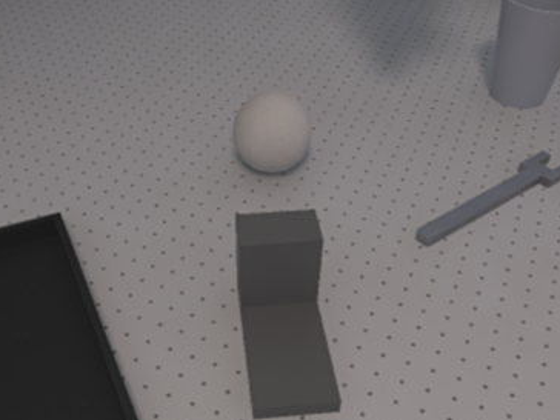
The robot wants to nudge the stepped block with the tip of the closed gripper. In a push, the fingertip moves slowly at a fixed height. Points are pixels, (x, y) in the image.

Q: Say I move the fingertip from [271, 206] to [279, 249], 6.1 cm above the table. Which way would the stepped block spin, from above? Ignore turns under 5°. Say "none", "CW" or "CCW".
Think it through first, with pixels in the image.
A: In the image, it goes mostly down.
The center of mass is at [280, 292]. Projected to the push's height, it's at [281, 257].
The push's line passes through the center of mass.
Pushing down, through the center of mass, slides it with almost no turn.
Answer: none
